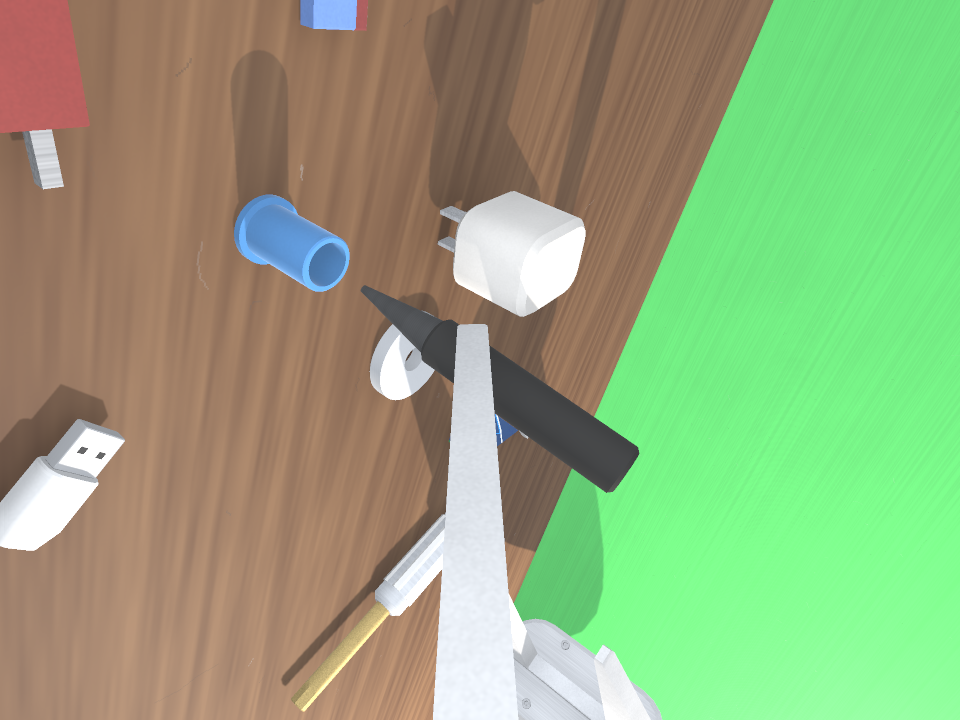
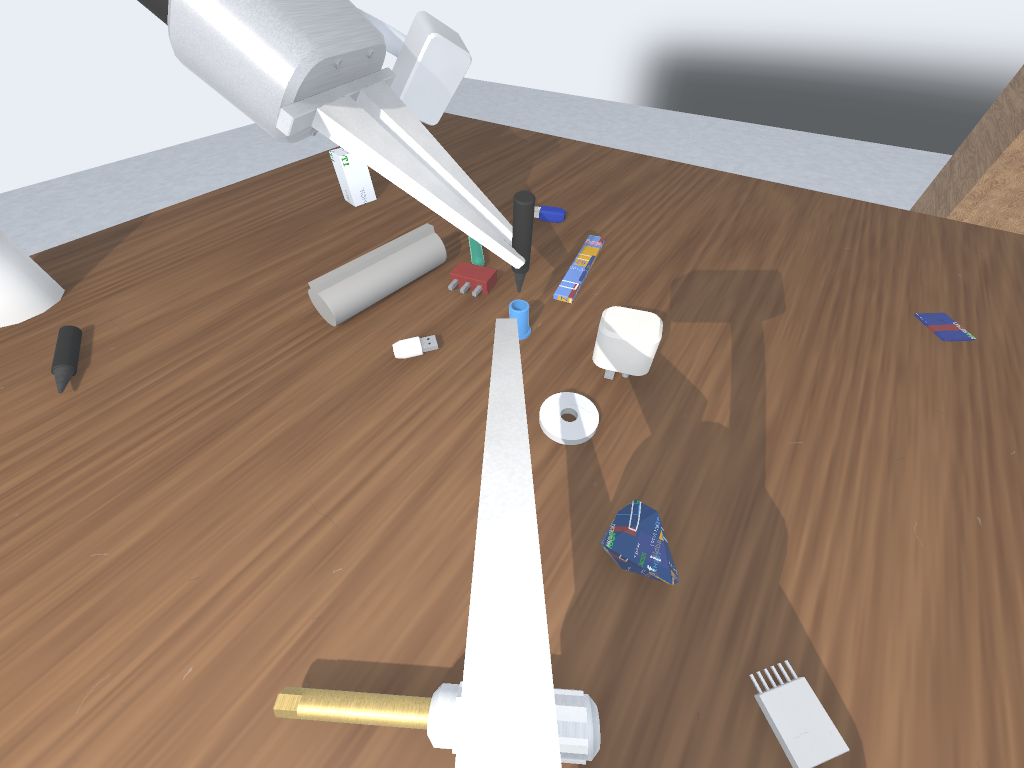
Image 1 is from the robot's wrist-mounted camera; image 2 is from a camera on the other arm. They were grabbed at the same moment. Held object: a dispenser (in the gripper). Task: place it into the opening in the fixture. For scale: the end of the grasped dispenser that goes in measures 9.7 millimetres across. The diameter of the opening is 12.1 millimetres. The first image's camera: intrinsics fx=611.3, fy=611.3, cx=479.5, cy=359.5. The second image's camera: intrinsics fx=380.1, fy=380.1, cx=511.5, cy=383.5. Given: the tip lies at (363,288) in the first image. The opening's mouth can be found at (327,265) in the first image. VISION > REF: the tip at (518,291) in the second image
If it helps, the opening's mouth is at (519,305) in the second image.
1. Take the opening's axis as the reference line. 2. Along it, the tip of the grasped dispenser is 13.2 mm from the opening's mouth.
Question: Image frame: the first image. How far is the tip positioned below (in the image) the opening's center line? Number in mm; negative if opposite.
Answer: +0.6

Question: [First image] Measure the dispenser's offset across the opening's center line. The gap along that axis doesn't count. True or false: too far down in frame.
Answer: True

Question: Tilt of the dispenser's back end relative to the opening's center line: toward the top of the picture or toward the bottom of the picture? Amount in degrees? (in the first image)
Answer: 4 deg down

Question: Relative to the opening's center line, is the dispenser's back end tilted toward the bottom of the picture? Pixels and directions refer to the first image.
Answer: Yes

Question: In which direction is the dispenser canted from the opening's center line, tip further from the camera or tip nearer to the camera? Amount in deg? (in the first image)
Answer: 12 deg nearer

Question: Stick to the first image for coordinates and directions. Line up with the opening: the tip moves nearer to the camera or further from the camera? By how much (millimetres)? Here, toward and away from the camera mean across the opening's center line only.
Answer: 0.7 mm nearer
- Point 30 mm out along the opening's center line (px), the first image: (411,313)
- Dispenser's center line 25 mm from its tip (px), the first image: (441,343)
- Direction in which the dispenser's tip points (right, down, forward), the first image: [-0.80, -0.55, 0.25]
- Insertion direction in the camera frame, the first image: [-0.77, -0.45, 0.45]
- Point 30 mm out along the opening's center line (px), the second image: (519,270)
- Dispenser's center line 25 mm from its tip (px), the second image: (520,266)
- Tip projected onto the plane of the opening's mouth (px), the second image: (518,306)
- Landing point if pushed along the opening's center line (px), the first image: (328,268)
